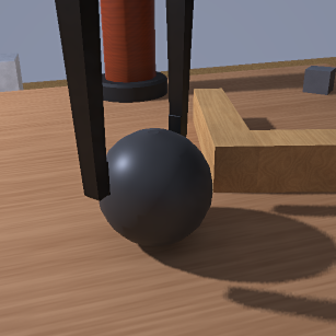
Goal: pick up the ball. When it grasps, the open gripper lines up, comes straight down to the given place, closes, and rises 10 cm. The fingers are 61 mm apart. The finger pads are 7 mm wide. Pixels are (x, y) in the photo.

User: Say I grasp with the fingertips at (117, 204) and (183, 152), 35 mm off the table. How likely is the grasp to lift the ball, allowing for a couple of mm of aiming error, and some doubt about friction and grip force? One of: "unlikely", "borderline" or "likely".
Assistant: likely
